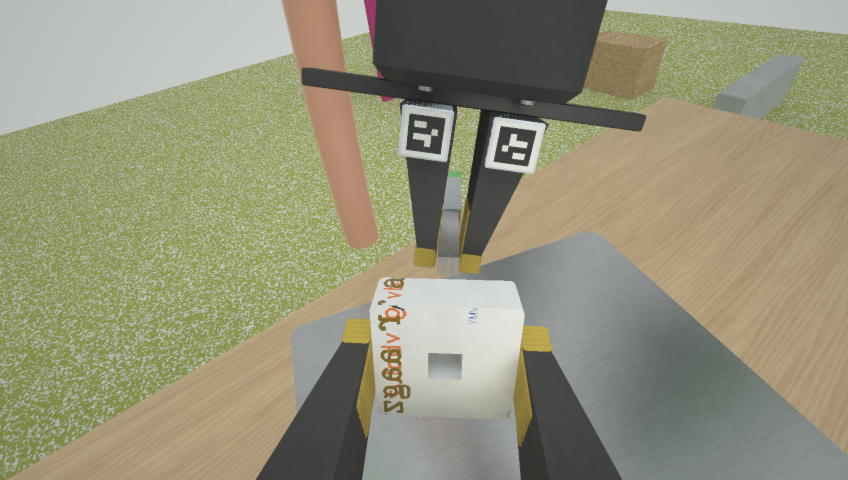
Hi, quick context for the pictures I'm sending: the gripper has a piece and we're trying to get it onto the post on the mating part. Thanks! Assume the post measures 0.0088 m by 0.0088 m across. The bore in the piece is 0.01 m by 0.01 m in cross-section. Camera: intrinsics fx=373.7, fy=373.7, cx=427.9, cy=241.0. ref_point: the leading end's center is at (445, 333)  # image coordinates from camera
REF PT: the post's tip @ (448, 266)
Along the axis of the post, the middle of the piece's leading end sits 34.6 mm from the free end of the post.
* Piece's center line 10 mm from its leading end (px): (444, 355)
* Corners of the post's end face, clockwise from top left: (437, 256), (459, 257), (458, 275), (437, 274)
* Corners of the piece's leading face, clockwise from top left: (378, 276), (516, 280), (503, 383), (384, 379)
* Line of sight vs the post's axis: 37 degrees
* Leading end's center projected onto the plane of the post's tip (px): (446, 269)
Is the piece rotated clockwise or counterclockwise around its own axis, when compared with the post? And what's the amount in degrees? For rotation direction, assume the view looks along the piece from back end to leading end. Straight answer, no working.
0 degrees
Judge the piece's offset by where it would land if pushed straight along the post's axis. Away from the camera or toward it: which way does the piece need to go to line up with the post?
toward
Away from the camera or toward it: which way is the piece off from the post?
away
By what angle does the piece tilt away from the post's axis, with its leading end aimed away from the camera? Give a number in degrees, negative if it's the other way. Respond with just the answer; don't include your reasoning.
+8
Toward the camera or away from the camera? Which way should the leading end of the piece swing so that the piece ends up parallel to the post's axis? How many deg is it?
8 degrees toward
